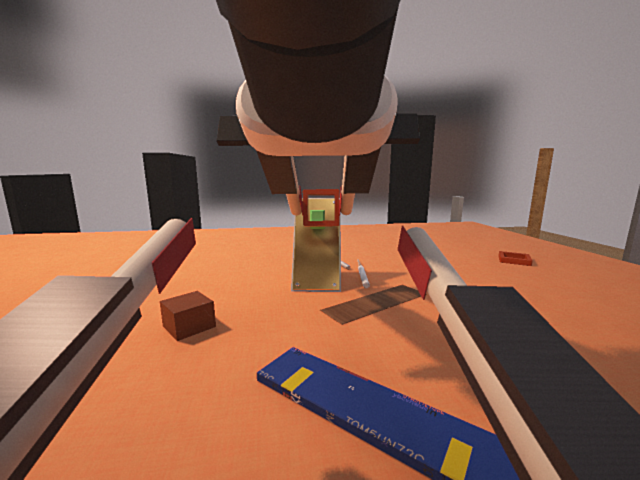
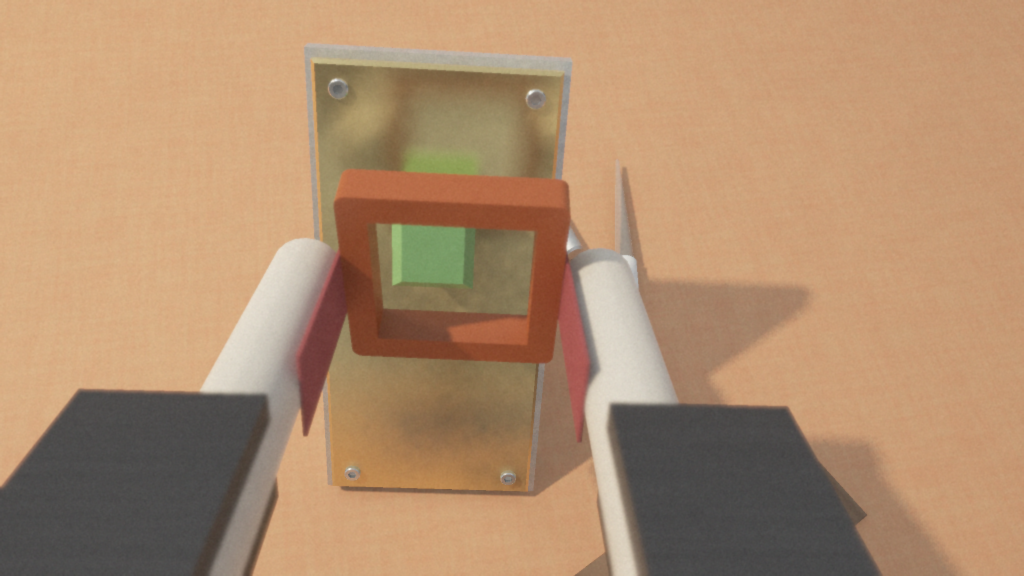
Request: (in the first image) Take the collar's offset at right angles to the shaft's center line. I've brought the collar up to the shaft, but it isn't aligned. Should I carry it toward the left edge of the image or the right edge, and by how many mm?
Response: The left edge, 5 mm

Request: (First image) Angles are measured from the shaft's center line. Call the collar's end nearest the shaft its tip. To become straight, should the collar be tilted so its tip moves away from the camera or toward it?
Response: It should be tilted so its tip moves toward the camera.

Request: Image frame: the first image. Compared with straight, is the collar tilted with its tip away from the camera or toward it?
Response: It's tilted with its tip away from the camera.

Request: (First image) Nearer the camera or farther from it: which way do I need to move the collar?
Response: Nearer the camera.

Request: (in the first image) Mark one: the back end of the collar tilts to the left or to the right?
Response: left

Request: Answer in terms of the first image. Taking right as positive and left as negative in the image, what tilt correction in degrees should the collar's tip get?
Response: -2°

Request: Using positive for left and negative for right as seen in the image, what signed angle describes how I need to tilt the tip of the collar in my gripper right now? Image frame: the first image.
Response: 2°
